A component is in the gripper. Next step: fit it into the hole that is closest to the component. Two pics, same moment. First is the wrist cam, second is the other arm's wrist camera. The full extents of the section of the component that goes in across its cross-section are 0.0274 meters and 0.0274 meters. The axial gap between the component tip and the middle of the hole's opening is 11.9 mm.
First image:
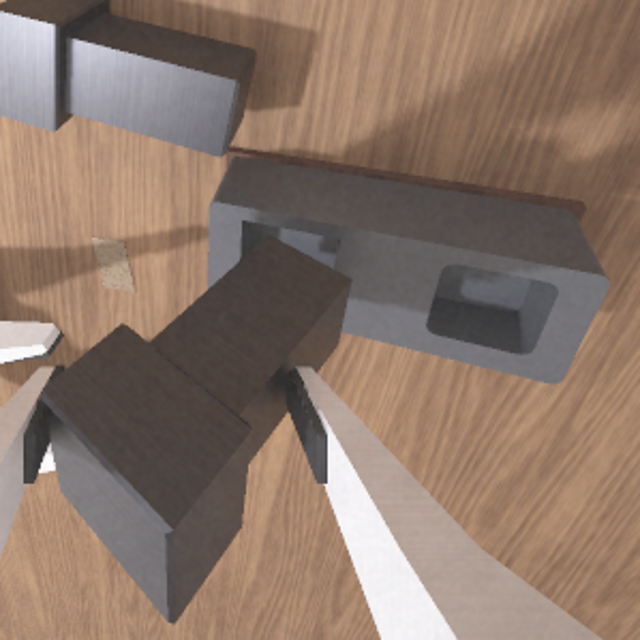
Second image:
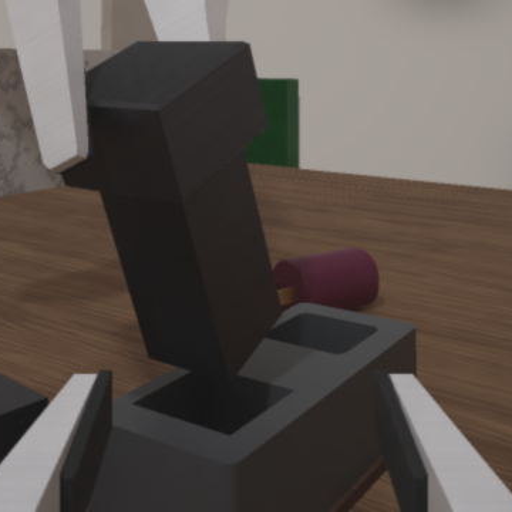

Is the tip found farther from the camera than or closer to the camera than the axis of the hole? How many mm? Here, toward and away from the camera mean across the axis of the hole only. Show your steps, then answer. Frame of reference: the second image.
The second image: tip at (217, 339), hole at (214, 396)
The first image: tip at (305, 286), hole at (286, 266)
Let g be the gap along the axis, d the offset away from the second image's camera, and s the offset to the right in the second image
s ≈ 0.7 mm
In the second image it looks 14.3 mm out along the axis: 0.92 g + 0.38 d = 14.3
In the first image it looks 7.0 mm across the axis (right is positive): 0.76 d + 0.64 s = 7.0
Solving: g = 12.0 mm, d = 8.6 mm
Answer: 8.6 mm farther
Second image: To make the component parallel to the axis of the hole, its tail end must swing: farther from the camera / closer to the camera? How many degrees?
20° farther
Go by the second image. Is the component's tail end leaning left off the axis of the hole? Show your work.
Tip at (217, 339)
50 mm back along its center line: (175, 180)
If it were straight, that would be at (218, 157)
The difference has a component of 41.5 px left
At about 3.68 px/mm, that's 41.5 / 3.68 = 11.3 mm
Its tail end leans asin(11.3 / 50) = 13° that way, so its tip points right
Answer: Yes
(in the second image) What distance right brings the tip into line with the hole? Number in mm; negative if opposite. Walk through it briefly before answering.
Tip at (217, 339), hole at (214, 396)
Gap along the axis ≈ 11.9 mm
Pushed straight in, it lands at (217, 383)
Its miss has a component of 2.5 px right
Scale that way ≈ 3.69 px/mm
Offset = 2.5 / 3.69 = 0.7 mm
Answer: -0.7
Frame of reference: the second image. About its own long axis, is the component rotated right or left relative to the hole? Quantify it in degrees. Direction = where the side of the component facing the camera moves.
1° left
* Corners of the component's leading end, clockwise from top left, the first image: (274, 237), (349, 277), (337, 337), (268, 294)
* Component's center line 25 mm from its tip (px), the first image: (259, 337)
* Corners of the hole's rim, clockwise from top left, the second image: (130, 403), (202, 365), (295, 390), (230, 435)
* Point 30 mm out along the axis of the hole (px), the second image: (215, 281)
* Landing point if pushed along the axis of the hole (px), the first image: (310, 260)
